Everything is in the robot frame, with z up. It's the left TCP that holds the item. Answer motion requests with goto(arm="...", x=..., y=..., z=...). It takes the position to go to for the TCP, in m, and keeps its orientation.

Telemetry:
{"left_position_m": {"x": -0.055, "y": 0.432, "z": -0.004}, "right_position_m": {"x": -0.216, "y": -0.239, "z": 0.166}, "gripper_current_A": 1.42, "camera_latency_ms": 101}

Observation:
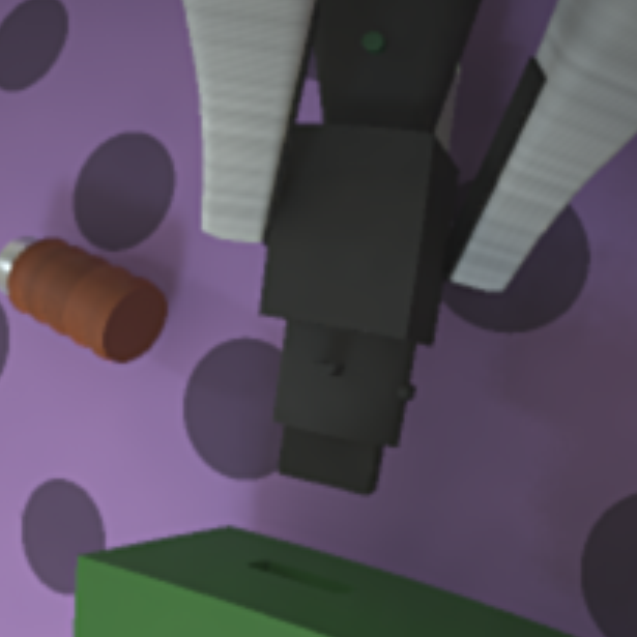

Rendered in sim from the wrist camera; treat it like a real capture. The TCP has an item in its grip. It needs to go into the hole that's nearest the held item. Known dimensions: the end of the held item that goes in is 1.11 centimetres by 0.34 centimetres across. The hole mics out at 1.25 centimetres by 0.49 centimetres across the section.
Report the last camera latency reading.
101 ms
